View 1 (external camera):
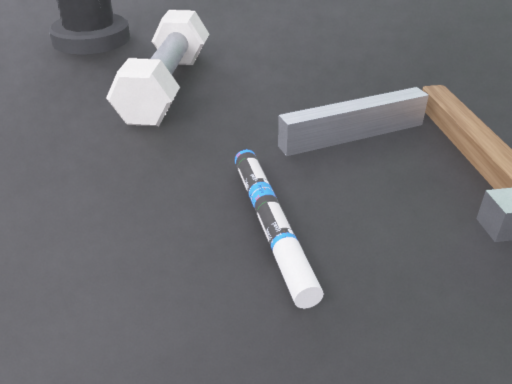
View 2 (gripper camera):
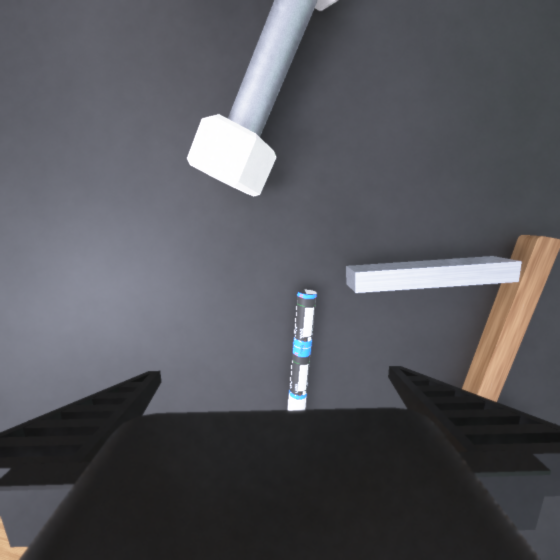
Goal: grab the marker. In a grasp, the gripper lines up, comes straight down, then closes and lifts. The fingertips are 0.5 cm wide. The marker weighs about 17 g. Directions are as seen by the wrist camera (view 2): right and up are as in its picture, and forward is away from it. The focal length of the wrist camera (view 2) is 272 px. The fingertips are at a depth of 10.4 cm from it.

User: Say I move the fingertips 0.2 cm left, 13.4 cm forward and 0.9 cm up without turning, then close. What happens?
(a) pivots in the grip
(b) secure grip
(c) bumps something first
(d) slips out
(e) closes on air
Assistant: b

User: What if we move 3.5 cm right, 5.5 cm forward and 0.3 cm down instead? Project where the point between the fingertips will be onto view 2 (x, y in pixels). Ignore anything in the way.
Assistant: (337, 346)

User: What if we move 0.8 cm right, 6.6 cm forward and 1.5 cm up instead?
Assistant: (290, 313)

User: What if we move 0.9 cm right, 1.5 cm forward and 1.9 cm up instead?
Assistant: (295, 318)

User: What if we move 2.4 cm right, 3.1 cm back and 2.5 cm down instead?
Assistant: (362, 507)
